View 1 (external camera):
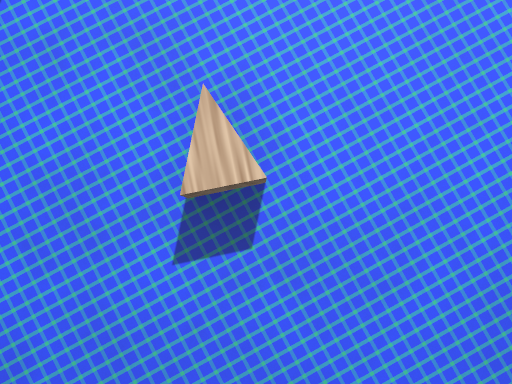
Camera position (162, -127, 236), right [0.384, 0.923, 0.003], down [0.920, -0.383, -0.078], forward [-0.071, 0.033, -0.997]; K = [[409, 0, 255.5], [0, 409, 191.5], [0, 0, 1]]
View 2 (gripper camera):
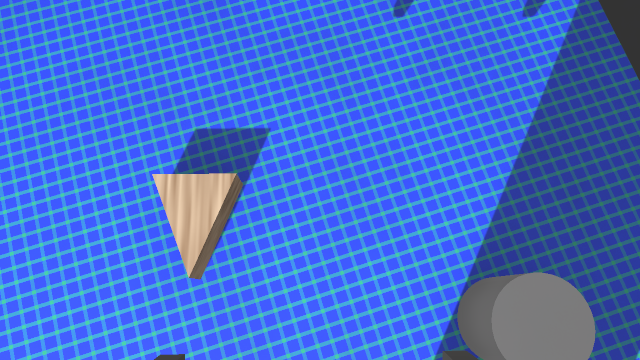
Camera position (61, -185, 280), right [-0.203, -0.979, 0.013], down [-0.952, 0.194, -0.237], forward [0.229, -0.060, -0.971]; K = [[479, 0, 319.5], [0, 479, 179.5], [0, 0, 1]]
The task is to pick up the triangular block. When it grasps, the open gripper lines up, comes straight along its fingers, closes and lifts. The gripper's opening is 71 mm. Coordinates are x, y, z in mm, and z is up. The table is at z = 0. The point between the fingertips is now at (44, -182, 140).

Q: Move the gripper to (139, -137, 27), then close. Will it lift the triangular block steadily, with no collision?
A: No
